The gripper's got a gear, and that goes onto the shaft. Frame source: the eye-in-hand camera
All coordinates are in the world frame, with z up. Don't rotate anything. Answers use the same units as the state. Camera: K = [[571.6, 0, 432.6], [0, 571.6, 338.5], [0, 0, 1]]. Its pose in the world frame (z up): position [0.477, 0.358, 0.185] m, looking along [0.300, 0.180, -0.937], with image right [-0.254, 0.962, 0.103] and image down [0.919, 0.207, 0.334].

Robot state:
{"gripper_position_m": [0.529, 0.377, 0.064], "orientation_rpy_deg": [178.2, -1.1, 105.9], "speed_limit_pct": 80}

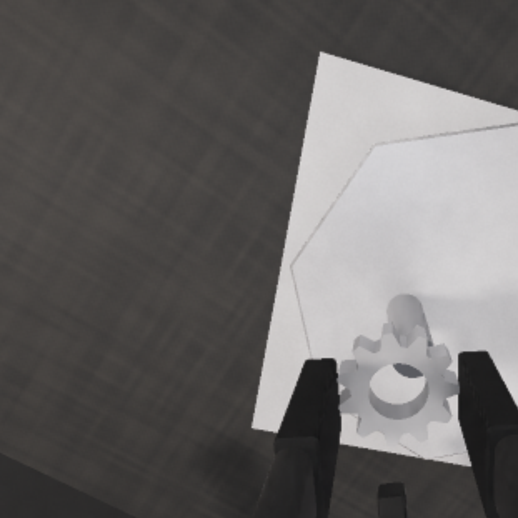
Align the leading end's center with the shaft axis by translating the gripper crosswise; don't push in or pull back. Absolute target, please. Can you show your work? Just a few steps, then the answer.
Now at [0.529, 0.377, 0.064]
Move by [-0.004, 0.003, 0.000]
x: 0.529 - 0.004 = 0.525
y: 0.377 + 0.003 = 0.380
z: 0.064 + 0.000 = 0.064
=> [0.525, 0.380, 0.064]
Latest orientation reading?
[178.2, -1.1, 105.9]
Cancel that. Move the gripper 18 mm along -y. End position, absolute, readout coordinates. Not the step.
[0.529, 0.359, 0.064]
